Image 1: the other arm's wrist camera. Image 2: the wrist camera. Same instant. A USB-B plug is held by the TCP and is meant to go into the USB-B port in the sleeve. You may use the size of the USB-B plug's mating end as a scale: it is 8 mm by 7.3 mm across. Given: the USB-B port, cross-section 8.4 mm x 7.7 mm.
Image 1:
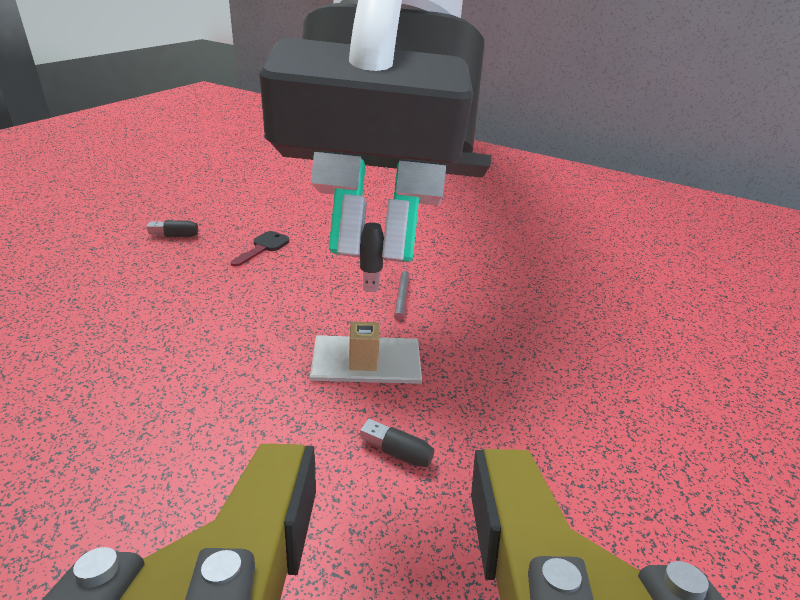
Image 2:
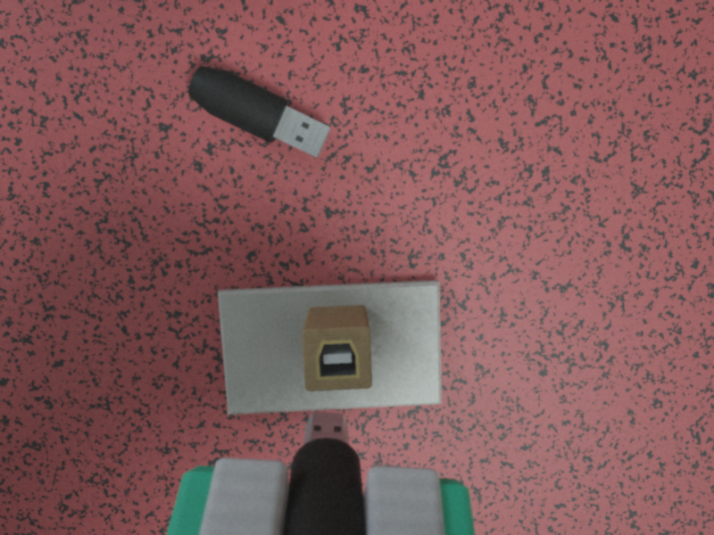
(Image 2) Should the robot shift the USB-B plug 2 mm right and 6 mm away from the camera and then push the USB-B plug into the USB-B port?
No. That move goes the wrong way. Tilt the USB-B plug's back end 5.3° towards the camera, pivoting on its tip. Twist it 6.2° counterclockwise, as seen from its back end. Shift the USB-B plug 2 mm right and 6 mm towards the camera. Then push it straight in.
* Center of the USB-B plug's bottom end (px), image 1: (370, 288)
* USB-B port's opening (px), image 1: (364, 329)
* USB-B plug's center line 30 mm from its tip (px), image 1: (372, 234)
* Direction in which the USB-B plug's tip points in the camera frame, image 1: [-0.05, 0.87, 0.49]
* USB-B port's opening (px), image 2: (337, 359)
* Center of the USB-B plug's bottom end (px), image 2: (326, 429)
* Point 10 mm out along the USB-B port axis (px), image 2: (337, 375)
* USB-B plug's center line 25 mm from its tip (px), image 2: (324, 527)
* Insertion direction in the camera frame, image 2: [-0.03, -0.16, 0.99]
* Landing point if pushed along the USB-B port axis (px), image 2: (329, 384)
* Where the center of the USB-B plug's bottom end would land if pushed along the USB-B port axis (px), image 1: (369, 323)

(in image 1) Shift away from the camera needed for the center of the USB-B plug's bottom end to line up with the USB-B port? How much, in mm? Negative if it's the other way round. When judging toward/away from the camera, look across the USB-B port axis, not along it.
-6

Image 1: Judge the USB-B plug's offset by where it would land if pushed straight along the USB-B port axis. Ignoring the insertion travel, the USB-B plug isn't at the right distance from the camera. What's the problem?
It's too far from the camera.
